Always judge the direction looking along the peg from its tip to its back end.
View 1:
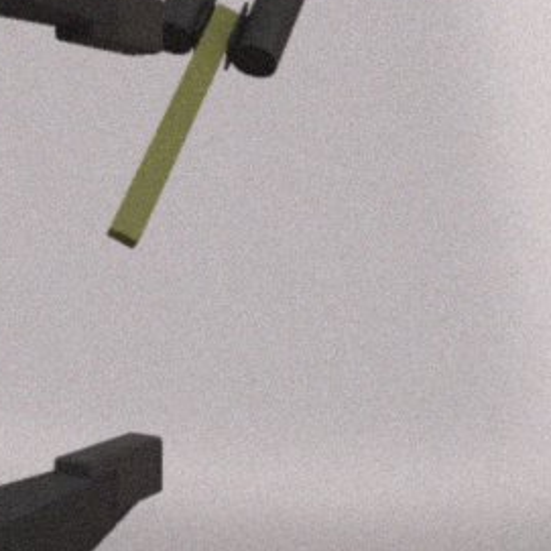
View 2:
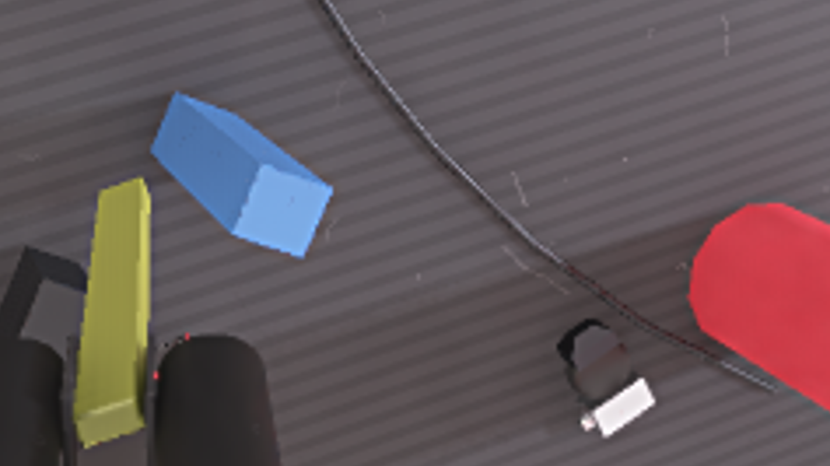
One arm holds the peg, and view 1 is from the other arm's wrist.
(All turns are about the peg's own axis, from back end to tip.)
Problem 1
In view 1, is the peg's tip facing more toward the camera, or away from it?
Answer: Toward
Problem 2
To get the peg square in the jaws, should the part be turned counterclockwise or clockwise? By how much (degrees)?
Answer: Counterclockwise, 18°
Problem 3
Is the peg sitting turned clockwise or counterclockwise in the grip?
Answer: Clockwise
